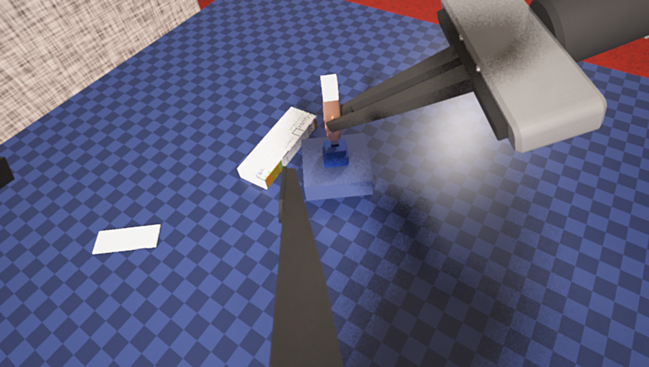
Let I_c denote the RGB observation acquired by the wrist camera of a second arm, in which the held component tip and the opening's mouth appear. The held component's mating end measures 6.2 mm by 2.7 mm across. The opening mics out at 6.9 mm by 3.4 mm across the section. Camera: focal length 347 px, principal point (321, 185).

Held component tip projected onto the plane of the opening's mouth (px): (334, 145)

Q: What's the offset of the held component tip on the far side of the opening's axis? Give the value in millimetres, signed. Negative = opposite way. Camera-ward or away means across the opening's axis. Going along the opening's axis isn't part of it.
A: 0.0
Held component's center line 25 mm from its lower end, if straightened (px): (333, 121)

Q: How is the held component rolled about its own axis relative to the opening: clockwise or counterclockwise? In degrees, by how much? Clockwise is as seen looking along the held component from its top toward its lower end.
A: Unclear from this view: somewhere between 15 degrees clockwise and 28 degrees counterclockwise. I'd look again from closer, or from another side.
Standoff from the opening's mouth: 2.6 mm
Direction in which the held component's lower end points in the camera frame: [0.10, 0.58, 0.81]

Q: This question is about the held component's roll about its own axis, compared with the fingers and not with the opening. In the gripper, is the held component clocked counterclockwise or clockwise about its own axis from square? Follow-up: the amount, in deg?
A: Unclear from this view: somewhere between 6 degrees clockwise and 36 degrees counterclockwise. A closer look or another angle would help.
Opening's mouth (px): (335, 145)
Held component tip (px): (334, 143)
